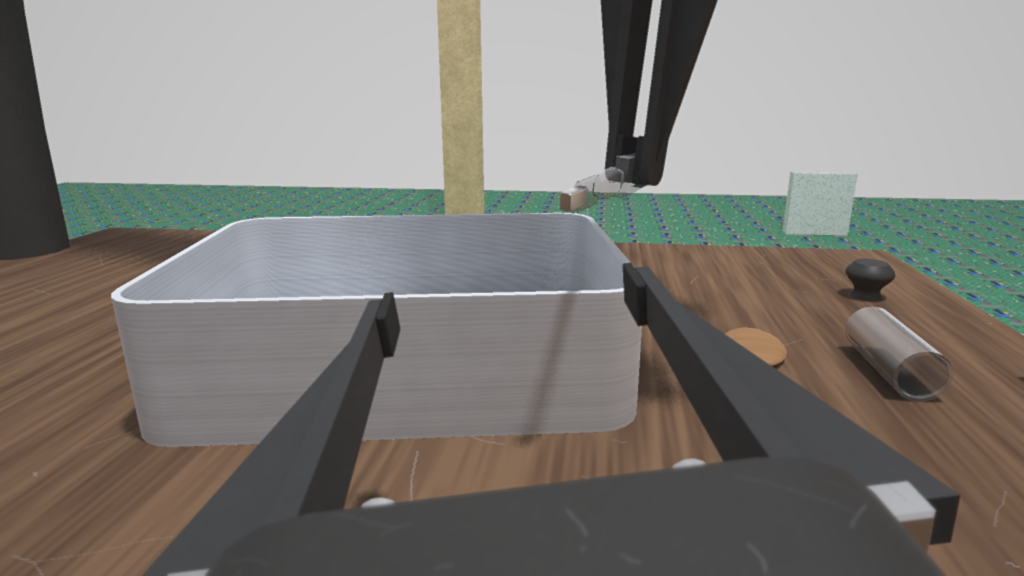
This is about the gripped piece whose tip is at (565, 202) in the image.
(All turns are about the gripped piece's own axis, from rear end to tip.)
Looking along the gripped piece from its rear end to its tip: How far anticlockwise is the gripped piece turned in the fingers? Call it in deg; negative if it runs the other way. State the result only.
4
